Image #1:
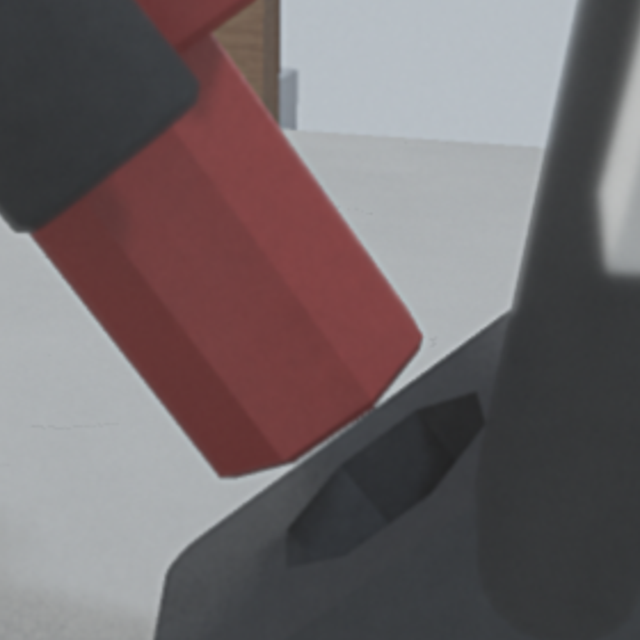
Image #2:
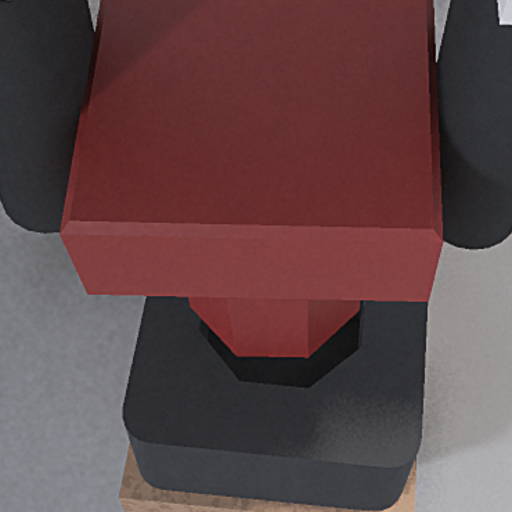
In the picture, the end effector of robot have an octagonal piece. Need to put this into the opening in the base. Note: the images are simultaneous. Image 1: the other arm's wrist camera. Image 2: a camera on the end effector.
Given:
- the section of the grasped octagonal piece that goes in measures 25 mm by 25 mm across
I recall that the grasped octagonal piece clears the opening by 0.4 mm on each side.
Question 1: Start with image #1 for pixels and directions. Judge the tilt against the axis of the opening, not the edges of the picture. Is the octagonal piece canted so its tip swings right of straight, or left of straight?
Left
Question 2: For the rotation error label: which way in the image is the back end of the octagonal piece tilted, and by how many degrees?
Right, 2°
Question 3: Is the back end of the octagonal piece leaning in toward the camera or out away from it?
toward
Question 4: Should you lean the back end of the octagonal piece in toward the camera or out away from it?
away
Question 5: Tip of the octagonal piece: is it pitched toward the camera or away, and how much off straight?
Away, 2°
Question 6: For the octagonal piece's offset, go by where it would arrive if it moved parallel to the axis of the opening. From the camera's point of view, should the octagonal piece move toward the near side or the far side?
Toward the far side.
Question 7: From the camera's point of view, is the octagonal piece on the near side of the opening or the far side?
The near side.
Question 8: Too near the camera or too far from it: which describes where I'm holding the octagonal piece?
Too near the camera.
